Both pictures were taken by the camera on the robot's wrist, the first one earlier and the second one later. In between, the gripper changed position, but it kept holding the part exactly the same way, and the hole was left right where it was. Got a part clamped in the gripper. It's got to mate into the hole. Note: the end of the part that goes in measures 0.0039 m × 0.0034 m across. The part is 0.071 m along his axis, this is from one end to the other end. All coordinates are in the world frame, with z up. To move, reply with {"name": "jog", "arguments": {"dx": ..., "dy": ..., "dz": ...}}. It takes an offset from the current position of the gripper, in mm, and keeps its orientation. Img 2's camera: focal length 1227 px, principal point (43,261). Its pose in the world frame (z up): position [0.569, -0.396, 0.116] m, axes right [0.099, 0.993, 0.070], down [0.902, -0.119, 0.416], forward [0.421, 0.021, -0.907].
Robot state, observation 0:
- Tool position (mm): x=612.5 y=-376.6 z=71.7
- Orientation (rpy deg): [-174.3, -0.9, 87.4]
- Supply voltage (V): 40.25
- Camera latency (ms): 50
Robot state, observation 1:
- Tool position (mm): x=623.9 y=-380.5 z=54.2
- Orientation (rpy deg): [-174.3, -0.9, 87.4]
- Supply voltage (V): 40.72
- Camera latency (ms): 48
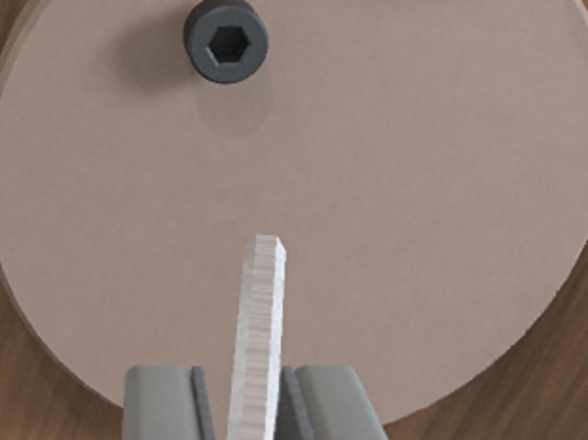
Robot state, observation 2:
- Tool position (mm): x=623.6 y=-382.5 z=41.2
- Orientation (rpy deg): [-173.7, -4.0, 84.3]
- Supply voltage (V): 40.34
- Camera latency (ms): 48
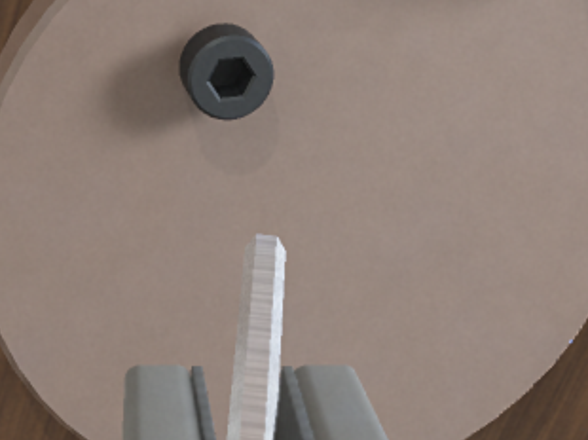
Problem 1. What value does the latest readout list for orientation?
[-173.7, -4.0, 84.3]
